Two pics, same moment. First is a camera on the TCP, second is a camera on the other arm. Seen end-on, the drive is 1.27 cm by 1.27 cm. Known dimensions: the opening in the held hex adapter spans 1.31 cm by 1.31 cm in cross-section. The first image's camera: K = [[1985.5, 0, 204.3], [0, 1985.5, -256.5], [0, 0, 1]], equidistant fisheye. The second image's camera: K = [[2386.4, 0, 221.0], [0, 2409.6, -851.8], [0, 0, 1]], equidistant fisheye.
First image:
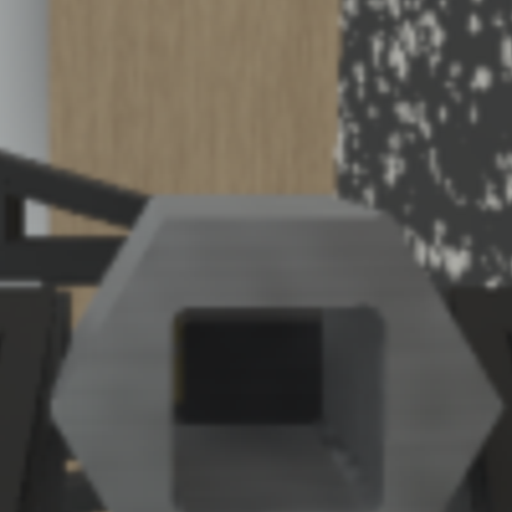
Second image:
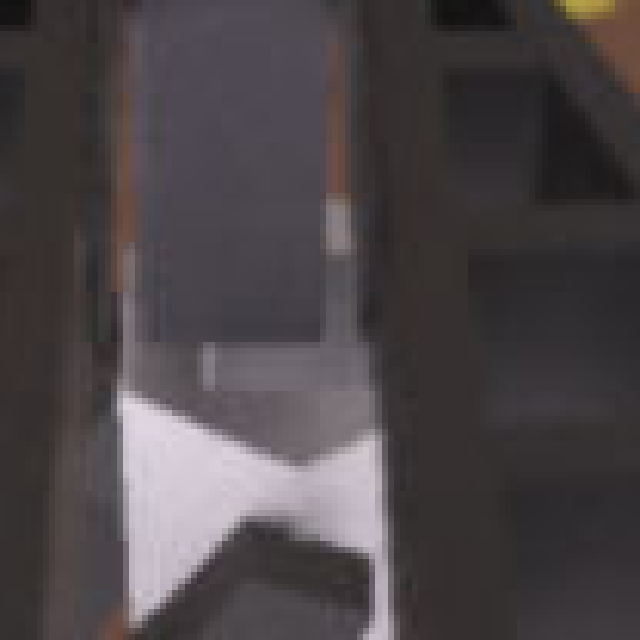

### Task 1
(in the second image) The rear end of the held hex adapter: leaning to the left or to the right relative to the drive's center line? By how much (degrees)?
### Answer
0°
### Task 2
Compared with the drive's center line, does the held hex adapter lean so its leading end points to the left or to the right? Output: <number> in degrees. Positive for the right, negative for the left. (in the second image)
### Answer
0
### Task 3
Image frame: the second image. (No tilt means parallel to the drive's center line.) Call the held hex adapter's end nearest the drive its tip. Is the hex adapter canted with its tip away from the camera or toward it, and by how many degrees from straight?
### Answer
Tip toward the camera, 2°
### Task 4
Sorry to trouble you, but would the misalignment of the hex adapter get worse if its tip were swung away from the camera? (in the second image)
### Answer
No
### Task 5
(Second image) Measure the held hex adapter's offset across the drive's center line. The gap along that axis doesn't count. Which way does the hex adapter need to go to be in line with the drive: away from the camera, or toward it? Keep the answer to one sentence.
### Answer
It needs to go away from the camera.
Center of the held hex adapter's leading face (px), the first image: [240, 345]
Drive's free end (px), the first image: [259, 396]
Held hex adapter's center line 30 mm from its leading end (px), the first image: [269, 396]
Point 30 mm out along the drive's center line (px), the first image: [276, 458]
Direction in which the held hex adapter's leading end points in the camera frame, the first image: [-0.04, 0.19, 0.98]
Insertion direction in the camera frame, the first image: [-0.01, 0.19, 0.98]
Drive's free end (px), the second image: [229, 279]
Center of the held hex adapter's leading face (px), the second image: [293, 319]
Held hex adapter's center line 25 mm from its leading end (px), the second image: [287, 515]
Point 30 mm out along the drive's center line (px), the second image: [228, 526]
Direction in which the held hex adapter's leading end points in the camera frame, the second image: [0.00, -0.92, -0.38]
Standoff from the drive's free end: 3 mm
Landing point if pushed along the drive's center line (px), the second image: [294, 295]
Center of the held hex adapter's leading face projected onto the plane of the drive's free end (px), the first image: [239, 341]
